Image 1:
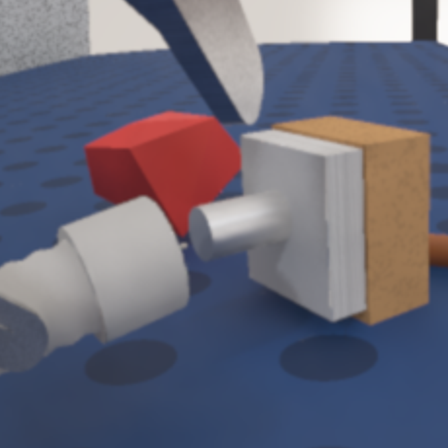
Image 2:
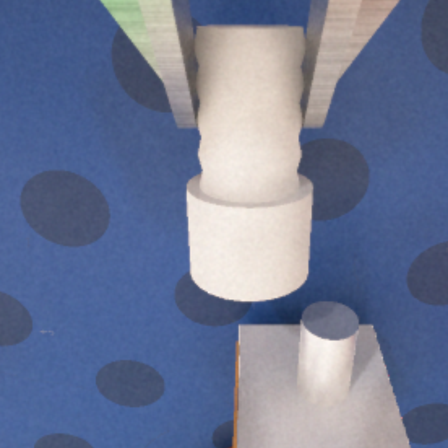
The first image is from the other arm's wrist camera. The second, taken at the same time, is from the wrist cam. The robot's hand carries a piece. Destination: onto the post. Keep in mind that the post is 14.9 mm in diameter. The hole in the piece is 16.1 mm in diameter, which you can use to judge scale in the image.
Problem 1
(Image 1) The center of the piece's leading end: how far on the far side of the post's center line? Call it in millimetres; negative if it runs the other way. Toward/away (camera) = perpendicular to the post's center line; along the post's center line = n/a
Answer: -22
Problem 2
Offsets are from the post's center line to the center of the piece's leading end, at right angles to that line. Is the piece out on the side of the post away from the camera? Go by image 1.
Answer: No
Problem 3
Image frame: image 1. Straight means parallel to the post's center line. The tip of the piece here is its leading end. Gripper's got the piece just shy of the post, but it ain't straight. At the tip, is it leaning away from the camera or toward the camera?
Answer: Toward
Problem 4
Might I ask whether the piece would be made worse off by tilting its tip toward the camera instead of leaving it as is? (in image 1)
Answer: Yes
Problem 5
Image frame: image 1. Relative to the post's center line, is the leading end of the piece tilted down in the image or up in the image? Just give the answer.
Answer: up
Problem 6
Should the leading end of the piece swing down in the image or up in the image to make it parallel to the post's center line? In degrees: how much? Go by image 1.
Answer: 7 degrees down
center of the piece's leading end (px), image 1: [161, 252]
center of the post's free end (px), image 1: [200, 234]
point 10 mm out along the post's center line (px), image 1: [167, 242]
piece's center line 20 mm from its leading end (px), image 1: [83, 285]
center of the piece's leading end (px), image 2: [249, 269]
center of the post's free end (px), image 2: [330, 319]
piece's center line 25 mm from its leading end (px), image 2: [249, 164]
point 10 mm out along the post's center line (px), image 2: [333, 289]
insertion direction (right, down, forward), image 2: [0.00, 0.85, 0.52]
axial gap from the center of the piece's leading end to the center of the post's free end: 20 mm
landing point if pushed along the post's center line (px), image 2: [249, 334]
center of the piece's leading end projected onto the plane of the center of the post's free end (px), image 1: [236, 233]
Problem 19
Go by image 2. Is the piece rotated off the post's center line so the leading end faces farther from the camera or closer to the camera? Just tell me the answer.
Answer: closer
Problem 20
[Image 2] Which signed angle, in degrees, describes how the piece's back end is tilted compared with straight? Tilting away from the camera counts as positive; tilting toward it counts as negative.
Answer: +7°
